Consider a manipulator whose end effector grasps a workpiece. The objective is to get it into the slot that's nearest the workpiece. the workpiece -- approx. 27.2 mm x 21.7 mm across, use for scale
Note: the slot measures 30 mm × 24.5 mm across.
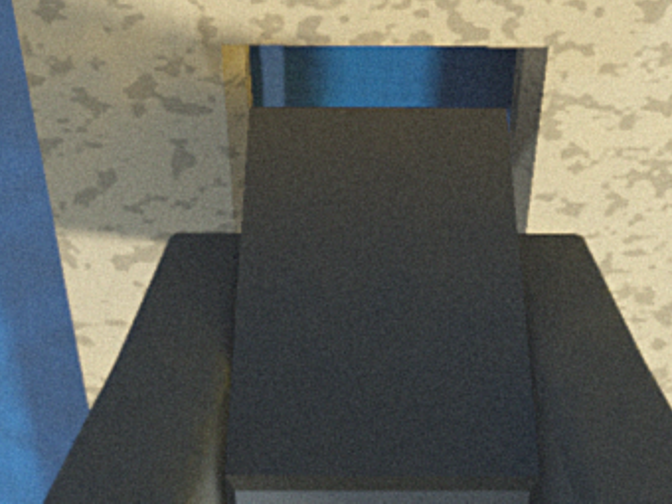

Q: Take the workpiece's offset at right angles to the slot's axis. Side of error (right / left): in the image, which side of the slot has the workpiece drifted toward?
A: Left
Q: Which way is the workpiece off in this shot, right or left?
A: It's off to the left.
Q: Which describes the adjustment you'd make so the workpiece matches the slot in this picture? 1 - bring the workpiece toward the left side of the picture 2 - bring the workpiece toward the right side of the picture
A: 2
